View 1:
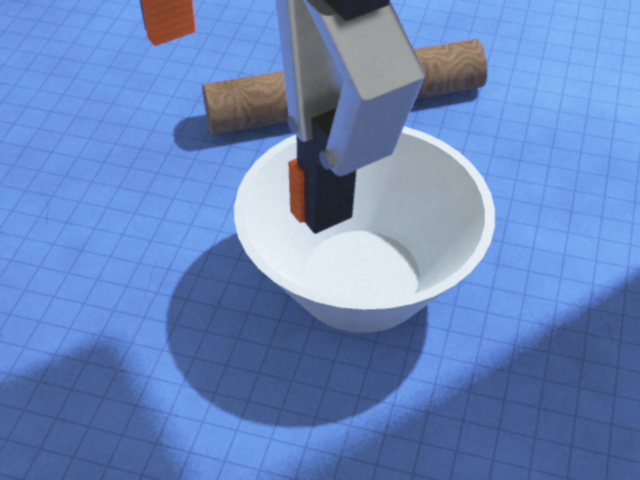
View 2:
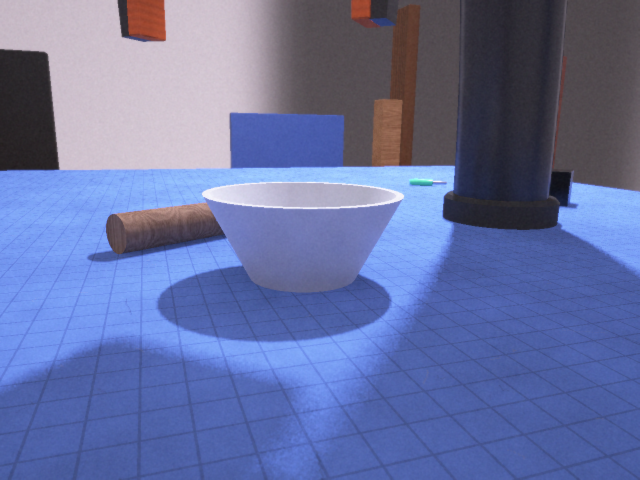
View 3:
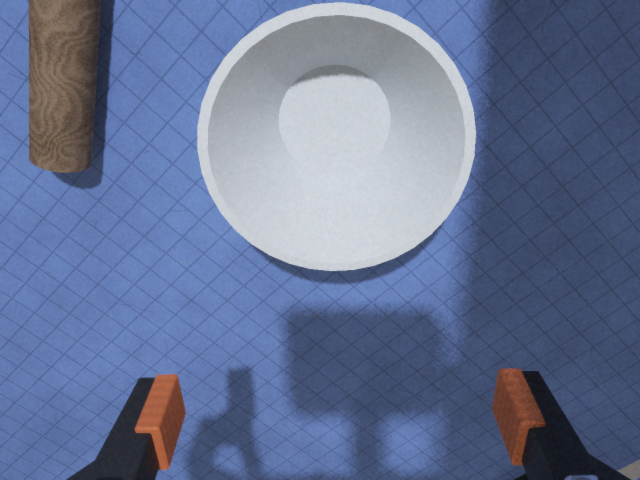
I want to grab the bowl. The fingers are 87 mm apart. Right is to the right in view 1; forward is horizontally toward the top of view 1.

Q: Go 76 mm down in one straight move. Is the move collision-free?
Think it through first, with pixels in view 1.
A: Path of the gripper's tip: (238, 113) to (252, 275)
Height above the table: 106 mm to 30 mm
Nothing is in the way.
Answer: Yes
